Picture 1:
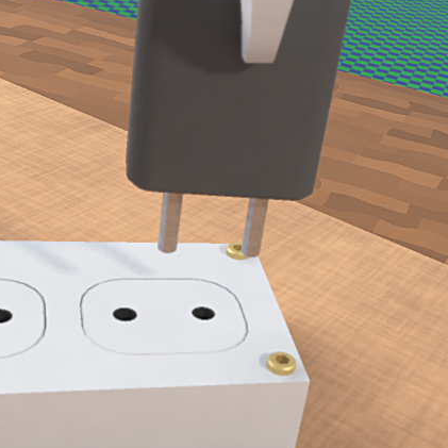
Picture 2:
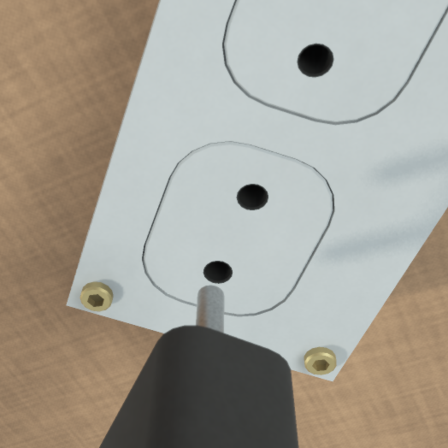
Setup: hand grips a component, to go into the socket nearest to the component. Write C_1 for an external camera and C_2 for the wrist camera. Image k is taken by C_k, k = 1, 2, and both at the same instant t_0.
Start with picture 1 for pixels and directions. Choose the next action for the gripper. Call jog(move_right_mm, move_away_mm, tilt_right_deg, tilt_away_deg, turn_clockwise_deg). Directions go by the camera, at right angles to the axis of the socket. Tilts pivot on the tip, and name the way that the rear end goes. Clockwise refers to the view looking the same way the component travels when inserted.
jog(-8.4, 4.1, 0, 0, -4)
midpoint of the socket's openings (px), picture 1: (164, 313)
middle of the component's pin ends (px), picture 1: (208, 251)
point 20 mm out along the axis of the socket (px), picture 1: (172, 242)
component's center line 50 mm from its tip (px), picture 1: (238, 38)
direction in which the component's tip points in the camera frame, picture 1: [-0.17, 0.87, 0.47]
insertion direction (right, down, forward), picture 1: [-0.17, 0.87, 0.47]
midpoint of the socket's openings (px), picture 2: (234, 236)
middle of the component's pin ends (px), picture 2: (188, 331)
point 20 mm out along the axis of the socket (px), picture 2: (235, 306)
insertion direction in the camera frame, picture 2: [0.09, -0.54, 0.84]
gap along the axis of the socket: 21.2 mm
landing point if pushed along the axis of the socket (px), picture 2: (193, 256)
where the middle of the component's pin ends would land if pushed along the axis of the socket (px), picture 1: (198, 327)
